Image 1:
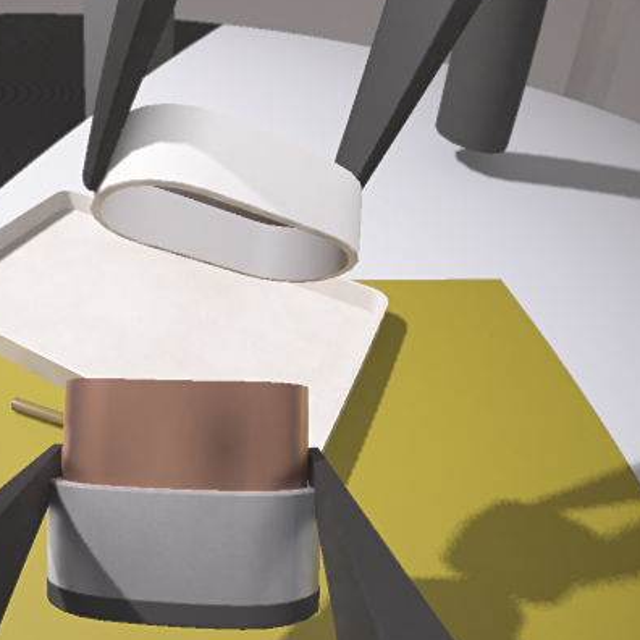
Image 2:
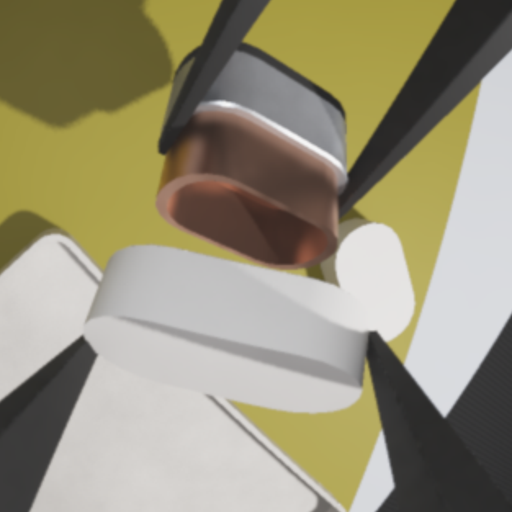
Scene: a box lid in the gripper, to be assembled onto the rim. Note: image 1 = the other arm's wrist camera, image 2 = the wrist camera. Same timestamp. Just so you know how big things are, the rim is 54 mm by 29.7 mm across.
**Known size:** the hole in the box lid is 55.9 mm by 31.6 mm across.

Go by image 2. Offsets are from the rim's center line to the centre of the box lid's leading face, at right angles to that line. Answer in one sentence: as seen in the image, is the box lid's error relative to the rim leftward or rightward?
Its error is leftward.
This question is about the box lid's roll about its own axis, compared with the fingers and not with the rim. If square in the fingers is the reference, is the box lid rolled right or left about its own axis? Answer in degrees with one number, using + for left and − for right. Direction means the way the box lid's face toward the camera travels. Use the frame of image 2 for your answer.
-9
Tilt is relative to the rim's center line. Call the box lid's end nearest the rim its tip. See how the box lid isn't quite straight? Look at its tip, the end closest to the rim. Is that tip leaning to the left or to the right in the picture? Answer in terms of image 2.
Right
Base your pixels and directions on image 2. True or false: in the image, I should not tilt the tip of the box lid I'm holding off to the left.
False
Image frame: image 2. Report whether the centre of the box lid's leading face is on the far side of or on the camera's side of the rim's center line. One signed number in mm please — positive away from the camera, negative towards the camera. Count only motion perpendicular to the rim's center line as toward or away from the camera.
-15.1
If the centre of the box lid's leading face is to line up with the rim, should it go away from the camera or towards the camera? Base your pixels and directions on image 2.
away
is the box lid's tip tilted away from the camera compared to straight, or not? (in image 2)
yes
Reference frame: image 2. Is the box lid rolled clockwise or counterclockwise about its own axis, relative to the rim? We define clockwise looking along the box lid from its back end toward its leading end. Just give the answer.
counterclockwise
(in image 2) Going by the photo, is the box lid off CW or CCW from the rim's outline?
It's off 31° CCW.
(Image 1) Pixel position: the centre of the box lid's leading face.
(227, 239)
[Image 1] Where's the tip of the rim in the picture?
(186, 387)
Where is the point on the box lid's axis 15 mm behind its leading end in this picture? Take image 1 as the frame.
(236, 178)
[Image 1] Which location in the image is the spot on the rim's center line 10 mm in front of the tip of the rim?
(187, 343)
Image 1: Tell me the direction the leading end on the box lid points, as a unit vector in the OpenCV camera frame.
[-0.13, 0.96, -0.25]
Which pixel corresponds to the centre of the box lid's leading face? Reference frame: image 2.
(236, 302)
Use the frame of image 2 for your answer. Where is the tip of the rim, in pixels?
(249, 227)
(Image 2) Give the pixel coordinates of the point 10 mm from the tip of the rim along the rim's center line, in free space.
(246, 258)
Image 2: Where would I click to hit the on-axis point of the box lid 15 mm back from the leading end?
(221, 363)
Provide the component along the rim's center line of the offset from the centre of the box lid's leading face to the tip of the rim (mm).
30.2 mm
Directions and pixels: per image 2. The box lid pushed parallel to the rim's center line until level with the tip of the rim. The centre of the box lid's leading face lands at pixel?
(247, 194)
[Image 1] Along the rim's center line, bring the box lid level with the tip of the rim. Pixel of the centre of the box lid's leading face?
(224, 382)
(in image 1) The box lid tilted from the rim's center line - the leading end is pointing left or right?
left
